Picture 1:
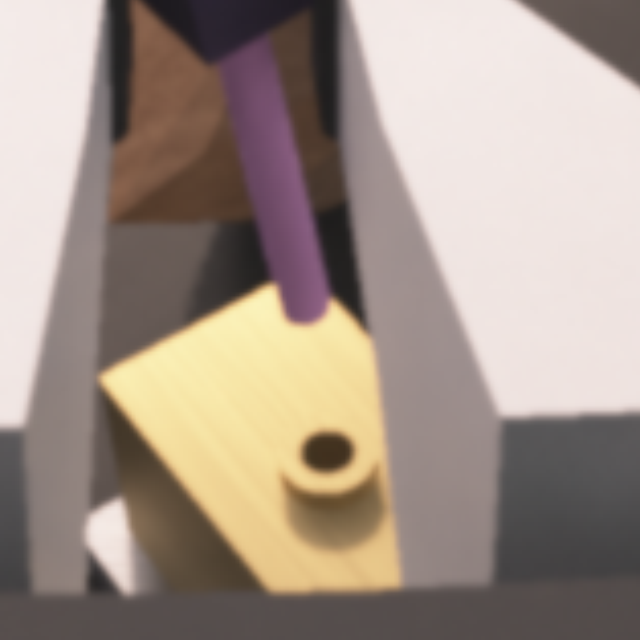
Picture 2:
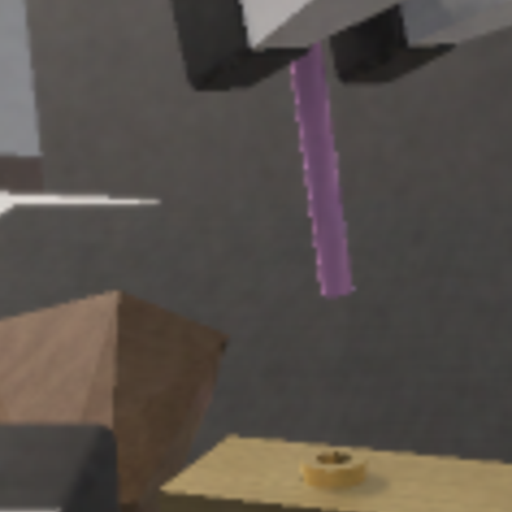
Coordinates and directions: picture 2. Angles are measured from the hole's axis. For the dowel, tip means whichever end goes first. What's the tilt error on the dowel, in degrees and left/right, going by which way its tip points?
5° right
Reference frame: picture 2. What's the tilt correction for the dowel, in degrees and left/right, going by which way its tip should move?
5° left
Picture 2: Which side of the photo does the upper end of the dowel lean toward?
The left.
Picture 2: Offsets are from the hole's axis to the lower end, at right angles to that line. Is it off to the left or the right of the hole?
right
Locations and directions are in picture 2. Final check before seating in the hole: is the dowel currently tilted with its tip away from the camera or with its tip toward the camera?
It is tilted with its tip 4° away from the camera.
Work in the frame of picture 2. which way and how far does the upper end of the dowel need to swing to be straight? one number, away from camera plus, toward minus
+4°
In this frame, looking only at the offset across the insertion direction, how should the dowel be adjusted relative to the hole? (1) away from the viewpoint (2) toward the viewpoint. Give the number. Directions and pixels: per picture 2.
1
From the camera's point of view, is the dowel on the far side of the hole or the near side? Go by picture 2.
The near side
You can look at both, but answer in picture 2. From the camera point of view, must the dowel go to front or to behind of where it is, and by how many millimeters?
To behind, 4 mm
